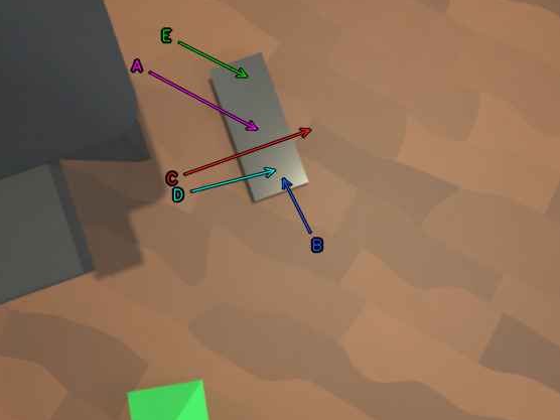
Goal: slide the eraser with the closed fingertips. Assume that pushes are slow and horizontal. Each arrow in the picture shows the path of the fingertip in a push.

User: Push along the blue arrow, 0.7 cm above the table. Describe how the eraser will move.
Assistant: It slides along with almost no turn.
